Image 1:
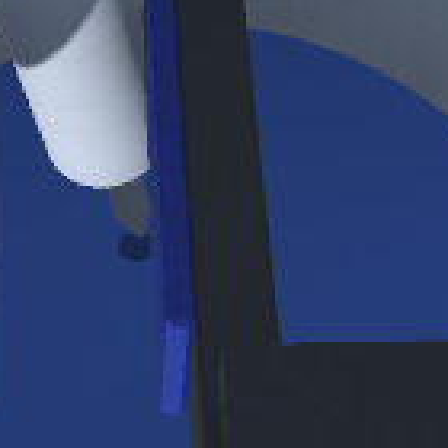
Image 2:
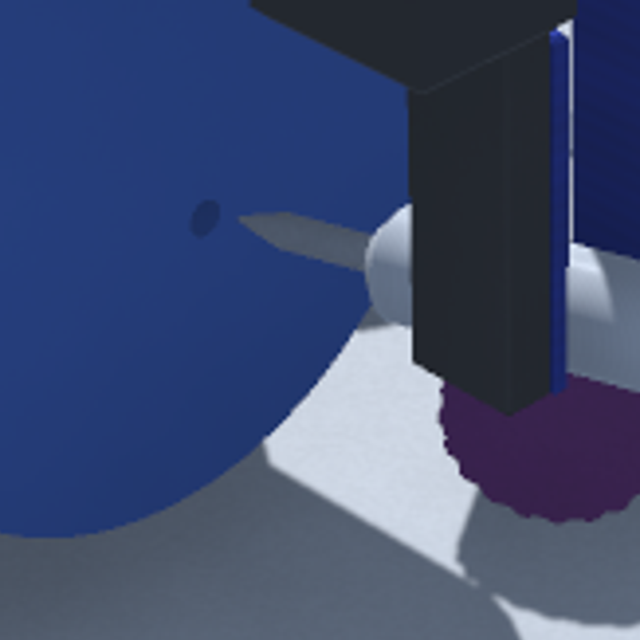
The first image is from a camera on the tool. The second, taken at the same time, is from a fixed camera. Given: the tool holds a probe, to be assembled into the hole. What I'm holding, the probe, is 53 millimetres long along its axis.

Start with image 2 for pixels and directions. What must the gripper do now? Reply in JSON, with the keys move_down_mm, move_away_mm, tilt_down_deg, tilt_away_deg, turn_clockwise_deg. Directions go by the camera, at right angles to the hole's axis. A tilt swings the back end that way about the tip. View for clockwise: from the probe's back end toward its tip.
{"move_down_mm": 1.2, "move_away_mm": 1.3, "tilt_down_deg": 11, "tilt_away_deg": -4, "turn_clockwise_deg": 0}
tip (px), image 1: [140, 235]
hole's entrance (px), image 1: [136, 246]
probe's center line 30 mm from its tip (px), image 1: [72, 24]
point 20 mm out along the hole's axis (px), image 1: [142, 98]
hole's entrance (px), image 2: [205, 218]
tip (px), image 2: [239, 218]
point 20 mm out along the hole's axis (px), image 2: [379, 313]
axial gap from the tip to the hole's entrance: 4.3 mm
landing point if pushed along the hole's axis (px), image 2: [203, 198]
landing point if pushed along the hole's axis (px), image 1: [139, 264]
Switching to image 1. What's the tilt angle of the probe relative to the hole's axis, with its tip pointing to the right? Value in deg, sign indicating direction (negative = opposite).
10.0
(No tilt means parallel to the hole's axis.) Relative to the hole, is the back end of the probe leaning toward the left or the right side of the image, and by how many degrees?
Toward the left side, 10.0 degrees
